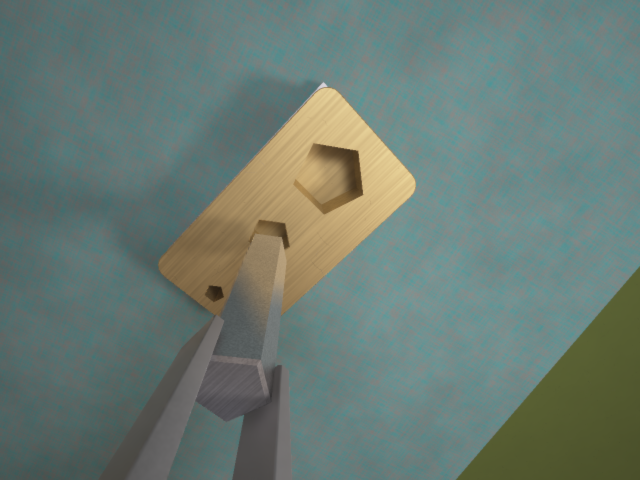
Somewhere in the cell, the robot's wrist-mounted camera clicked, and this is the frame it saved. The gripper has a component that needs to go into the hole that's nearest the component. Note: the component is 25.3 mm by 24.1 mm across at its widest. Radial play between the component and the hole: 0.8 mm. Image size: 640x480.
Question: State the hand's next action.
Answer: It's lined up and straight, so push it straight in.
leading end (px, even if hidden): [266, 251]
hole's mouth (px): [269, 238]
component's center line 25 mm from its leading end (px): [262, 268]
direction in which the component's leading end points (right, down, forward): [-0.05, -0.32, 0.95]
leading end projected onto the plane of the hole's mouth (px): [269, 238]
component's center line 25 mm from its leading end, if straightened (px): [262, 268]
